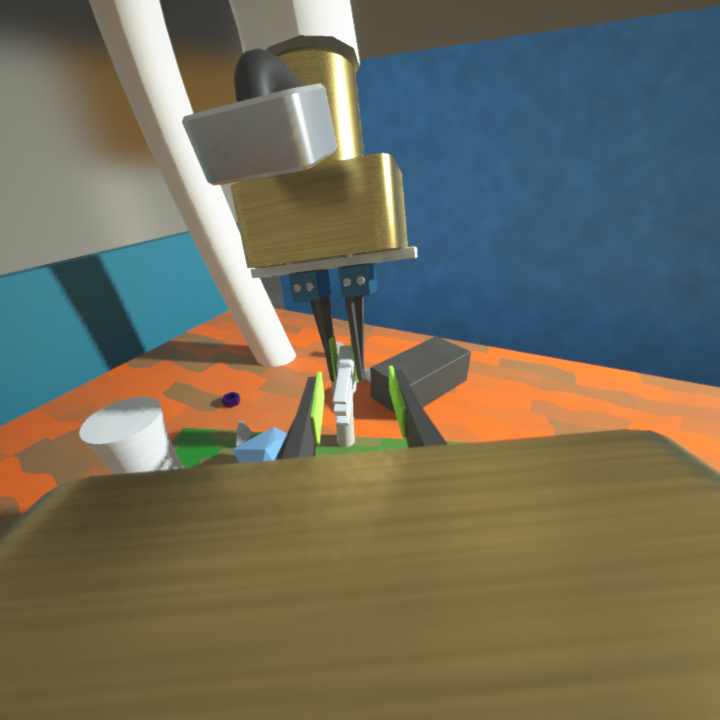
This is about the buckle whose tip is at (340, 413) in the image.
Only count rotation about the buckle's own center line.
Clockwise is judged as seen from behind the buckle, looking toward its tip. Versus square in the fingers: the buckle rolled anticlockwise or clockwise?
Anticlockwise
